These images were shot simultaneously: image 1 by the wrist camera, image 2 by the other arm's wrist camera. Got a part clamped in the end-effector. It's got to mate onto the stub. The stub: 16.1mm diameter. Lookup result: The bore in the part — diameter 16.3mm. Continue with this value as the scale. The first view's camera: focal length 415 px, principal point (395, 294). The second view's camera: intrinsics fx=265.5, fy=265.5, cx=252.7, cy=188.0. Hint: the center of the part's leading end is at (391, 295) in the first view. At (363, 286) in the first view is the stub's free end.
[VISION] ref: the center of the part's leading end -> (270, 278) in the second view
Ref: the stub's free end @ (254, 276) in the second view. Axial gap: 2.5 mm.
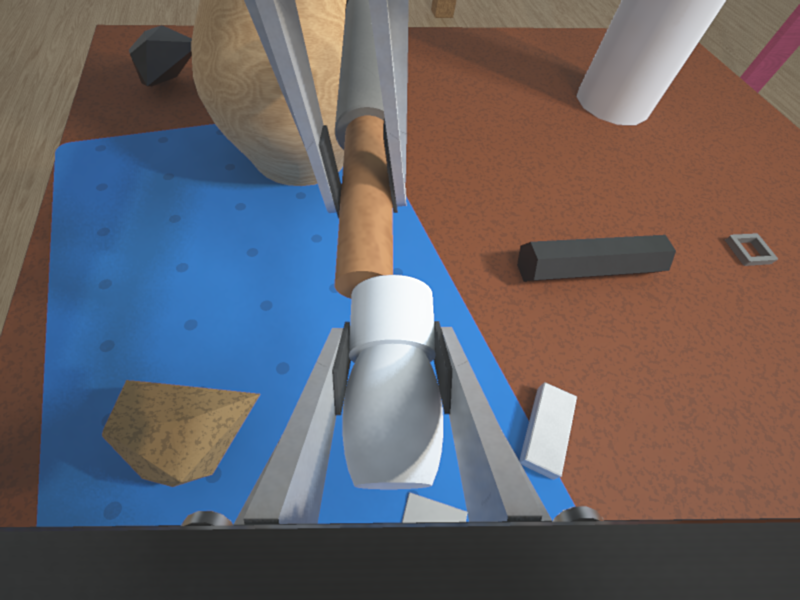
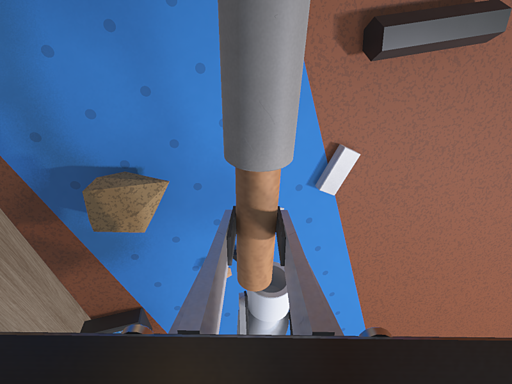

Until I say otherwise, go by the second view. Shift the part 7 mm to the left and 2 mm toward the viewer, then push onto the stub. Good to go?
Yes. It's already straight, so go ahead.
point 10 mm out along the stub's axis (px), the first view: (362, 319)
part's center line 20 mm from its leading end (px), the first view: (392, 365)
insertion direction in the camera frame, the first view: [-0.01, -0.87, 0.49]
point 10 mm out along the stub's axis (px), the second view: (253, 290)
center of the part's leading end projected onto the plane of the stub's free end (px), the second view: (270, 274)
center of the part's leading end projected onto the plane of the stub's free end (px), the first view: (391, 287)
